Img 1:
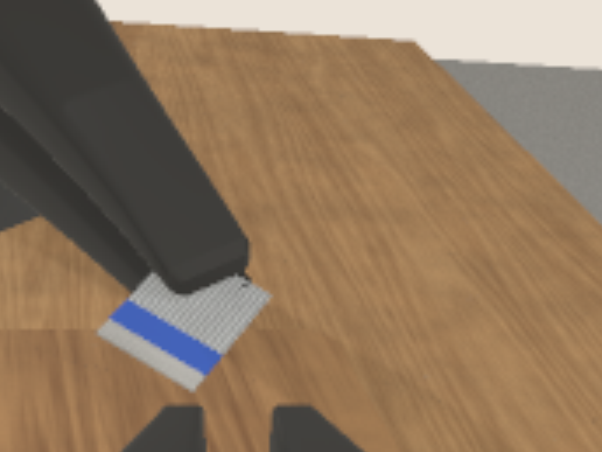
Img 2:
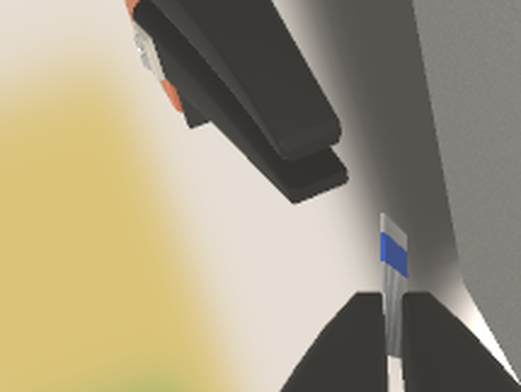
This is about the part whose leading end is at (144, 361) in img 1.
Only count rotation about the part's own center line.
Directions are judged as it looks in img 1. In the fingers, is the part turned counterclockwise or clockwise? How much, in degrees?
clockwise, 15 degrees

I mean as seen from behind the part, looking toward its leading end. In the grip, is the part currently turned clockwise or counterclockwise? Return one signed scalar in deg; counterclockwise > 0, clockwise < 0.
+15

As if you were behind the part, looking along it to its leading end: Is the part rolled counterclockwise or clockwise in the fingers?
counterclockwise
